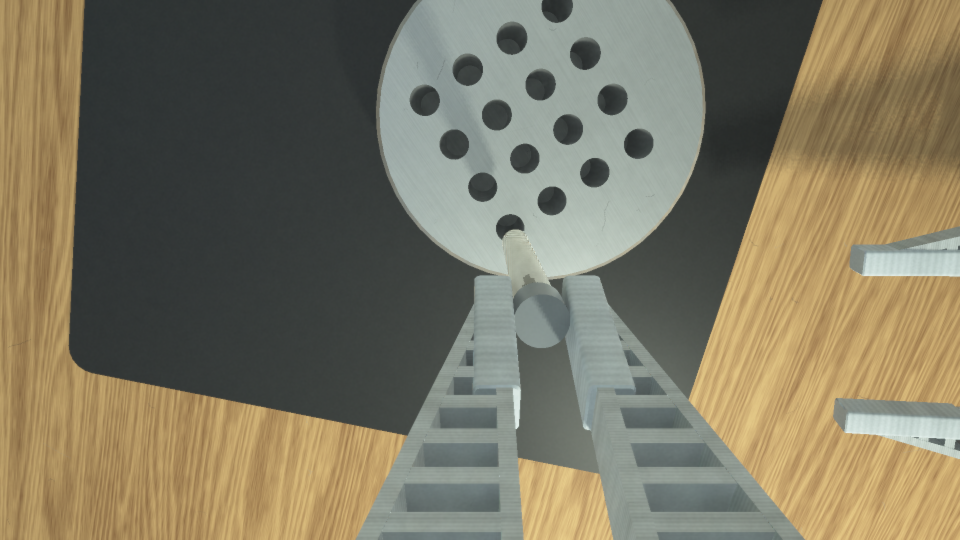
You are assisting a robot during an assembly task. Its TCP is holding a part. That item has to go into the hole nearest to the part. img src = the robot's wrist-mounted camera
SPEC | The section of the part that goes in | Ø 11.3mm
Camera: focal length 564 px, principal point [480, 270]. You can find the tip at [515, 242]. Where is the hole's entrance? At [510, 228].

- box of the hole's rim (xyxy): [495, 214, 524, 242]
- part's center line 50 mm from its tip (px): [524, 269]
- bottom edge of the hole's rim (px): [510, 242]
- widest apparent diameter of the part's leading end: 24 px
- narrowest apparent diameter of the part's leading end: 23 px
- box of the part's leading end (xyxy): [503, 230, 527, 253]
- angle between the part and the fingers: 19°
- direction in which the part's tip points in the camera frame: [0.00, -0.23, 0.97]

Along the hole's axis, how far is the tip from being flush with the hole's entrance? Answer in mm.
Hard to tell when looking along the axis: probably 24 to 51 mm. A look from the side would help.
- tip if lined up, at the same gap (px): [513, 239]
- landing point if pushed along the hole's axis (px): [512, 231]

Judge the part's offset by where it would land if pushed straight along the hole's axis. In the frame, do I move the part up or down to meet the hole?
up

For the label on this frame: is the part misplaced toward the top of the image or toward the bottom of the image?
Bottom

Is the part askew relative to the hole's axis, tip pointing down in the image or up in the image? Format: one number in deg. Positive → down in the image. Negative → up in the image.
+1

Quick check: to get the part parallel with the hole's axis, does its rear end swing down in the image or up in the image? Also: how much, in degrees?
down, 1°

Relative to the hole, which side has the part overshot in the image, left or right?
Right

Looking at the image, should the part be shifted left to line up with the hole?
Yes
